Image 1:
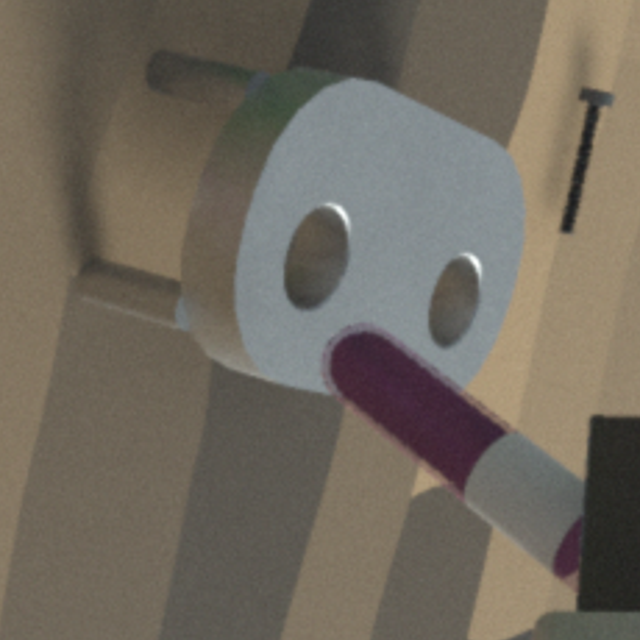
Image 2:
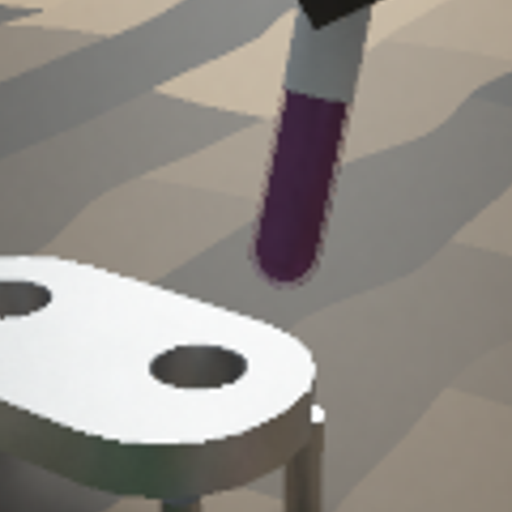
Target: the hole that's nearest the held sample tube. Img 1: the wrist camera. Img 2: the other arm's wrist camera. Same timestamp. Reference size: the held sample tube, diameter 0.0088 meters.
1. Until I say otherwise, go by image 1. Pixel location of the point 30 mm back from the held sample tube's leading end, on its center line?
(537, 502)
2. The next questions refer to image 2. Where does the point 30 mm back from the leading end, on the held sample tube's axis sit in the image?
(327, 47)
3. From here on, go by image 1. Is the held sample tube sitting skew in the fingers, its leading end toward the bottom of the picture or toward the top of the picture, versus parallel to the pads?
Up
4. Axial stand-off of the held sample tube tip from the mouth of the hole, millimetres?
9.4 mm
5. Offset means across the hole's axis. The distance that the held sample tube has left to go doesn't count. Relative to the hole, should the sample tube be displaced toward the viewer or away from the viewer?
Away from the viewer
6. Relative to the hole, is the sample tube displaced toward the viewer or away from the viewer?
Toward the viewer
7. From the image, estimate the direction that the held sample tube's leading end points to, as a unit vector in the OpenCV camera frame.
[-0.75, -0.44, 0.49]
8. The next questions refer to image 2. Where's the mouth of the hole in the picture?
(198, 366)
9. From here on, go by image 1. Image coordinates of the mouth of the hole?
(318, 257)
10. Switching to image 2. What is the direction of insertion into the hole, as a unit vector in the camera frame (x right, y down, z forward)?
[0.07, 0.88, 0.47]
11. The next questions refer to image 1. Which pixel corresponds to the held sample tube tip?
(335, 343)
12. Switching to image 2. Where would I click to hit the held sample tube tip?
(278, 286)
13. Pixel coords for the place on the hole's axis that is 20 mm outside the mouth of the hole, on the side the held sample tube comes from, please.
(195, 217)
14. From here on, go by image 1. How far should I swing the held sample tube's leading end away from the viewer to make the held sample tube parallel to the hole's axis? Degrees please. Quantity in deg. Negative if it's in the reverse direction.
-1
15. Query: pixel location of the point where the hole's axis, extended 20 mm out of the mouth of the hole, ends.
(467, 298)
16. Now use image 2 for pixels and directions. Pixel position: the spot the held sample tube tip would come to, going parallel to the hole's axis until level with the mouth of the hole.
(278, 355)
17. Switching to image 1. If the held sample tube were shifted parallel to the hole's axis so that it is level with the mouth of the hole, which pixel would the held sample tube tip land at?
(265, 323)
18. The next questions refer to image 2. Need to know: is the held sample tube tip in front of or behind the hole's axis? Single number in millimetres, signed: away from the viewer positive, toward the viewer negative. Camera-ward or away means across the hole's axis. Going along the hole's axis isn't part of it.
2.9
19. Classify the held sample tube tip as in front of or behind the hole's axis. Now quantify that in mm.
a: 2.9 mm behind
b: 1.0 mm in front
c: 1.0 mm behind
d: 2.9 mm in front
a
